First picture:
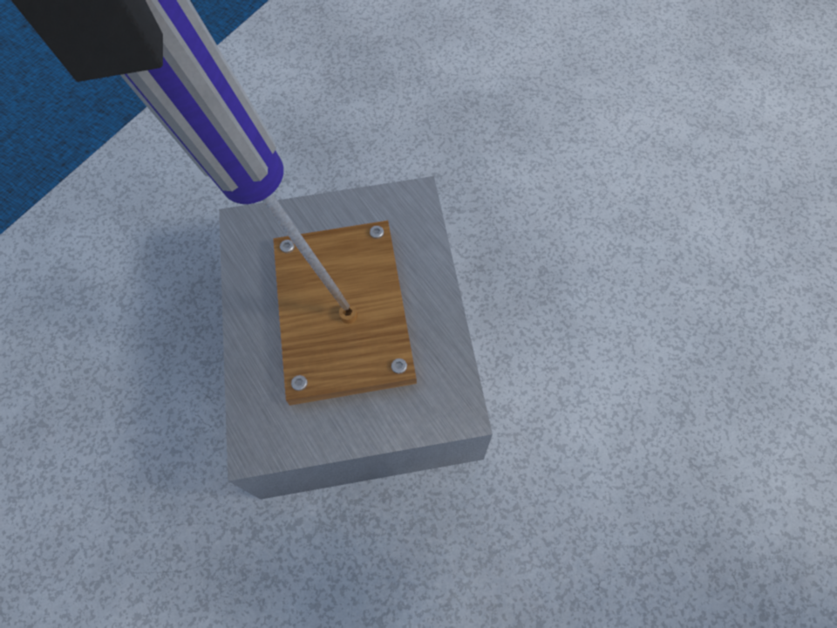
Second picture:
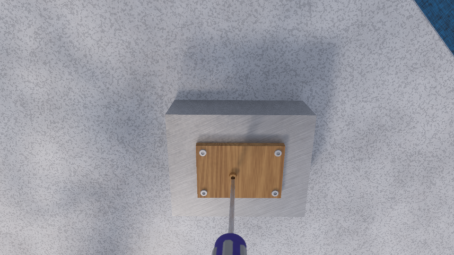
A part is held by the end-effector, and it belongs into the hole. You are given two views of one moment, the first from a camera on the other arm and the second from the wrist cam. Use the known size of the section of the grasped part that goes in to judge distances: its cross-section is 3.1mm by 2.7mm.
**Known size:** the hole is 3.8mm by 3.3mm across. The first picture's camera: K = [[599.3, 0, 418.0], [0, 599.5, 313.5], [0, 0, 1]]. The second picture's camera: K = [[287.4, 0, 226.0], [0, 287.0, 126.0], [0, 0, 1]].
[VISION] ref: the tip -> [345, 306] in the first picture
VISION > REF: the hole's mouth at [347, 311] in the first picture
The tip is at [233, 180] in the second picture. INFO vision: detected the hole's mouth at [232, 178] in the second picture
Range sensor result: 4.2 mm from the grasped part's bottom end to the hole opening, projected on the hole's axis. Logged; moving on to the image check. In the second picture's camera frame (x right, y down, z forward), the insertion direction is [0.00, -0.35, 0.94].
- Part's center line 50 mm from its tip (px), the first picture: [299, 242]
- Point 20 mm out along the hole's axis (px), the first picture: [339, 286]
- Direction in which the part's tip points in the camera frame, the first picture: [0.16, 0.37, 0.92]
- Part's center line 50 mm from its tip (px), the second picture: [231, 213]
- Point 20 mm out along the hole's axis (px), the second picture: [233, 192]
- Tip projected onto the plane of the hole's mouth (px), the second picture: [233, 178]
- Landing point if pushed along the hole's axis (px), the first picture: [347, 311]
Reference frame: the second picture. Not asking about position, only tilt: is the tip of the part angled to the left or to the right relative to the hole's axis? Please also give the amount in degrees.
Right, 2°
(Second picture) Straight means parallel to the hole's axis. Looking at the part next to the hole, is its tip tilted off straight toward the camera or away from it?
Its tip is tilted off away from the camera.
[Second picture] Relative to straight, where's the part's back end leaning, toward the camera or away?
It's leaning toward the camera.
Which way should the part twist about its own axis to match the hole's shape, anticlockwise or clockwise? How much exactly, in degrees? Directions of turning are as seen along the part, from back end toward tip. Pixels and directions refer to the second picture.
Unclear from this view: somewhere between 8° clockwise and 24° anticlockwise. I'd look again from closer, or from another side.
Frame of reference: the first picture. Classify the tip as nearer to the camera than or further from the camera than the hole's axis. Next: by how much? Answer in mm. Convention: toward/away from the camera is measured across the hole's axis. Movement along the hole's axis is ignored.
0.0 mm
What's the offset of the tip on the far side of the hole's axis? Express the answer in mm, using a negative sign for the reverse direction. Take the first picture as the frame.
0.0
